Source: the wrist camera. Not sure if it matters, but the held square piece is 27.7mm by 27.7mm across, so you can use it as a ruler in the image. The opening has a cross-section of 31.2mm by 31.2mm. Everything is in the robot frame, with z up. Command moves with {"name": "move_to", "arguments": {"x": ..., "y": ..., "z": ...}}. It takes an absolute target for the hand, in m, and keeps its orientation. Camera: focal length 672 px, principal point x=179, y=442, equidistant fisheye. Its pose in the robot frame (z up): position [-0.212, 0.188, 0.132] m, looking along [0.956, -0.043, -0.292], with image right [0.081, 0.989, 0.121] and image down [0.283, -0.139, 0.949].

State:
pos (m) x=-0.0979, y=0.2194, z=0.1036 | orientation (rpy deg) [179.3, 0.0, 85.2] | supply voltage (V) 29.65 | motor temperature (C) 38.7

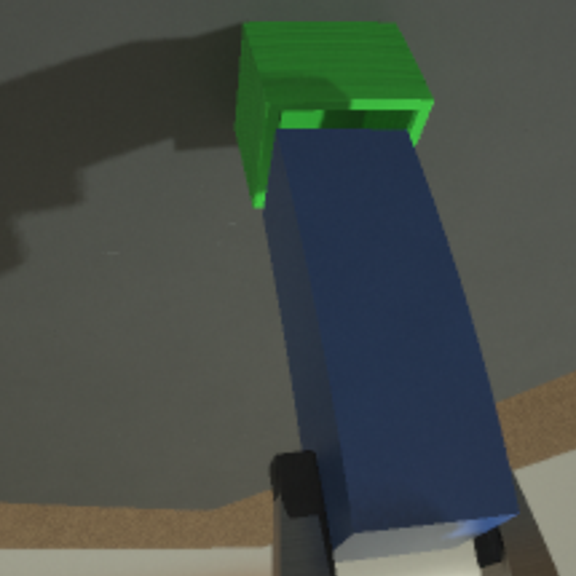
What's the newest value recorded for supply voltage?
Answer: 29.65 V
